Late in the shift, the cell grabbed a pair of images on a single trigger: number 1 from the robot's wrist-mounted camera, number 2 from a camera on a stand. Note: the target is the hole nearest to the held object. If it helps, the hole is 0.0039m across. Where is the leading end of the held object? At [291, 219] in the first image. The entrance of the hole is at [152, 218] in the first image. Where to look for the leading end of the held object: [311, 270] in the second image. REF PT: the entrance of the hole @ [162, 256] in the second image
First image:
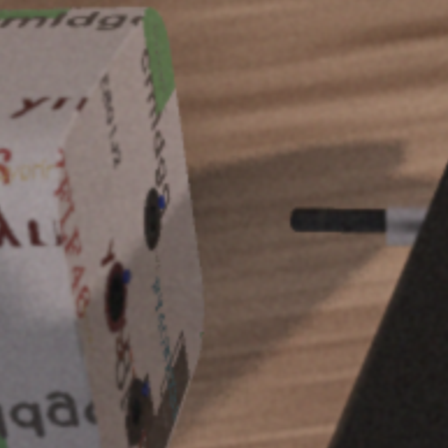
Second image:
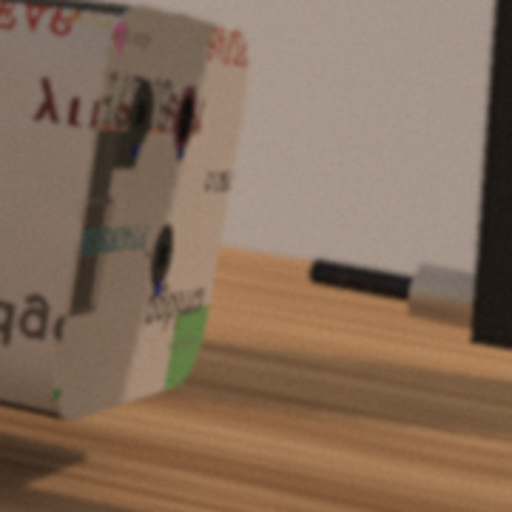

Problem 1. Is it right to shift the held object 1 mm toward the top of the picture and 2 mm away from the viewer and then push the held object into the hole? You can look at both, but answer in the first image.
No. Tilt the held object's tail end 2° toward the top of the picture, pivoting on its leading end. Then make that move, and guide it straight in.
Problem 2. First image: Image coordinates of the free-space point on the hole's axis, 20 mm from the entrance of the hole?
[289, 215]
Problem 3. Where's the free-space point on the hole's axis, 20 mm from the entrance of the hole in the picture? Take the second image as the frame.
[304, 282]
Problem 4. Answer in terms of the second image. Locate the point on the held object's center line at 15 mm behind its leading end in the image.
[424, 291]
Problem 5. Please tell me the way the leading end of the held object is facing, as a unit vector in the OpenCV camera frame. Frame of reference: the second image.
[-0.84, -0.21, 0.49]
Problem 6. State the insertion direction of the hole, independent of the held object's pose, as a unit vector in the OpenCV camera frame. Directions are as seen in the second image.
[-0.87, -0.20, 0.45]
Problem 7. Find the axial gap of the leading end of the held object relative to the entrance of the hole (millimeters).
21 mm
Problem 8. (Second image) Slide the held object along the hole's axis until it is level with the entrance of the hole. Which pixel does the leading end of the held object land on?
[165, 244]
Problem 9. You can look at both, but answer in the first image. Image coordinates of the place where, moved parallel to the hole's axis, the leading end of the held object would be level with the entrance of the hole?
[149, 222]
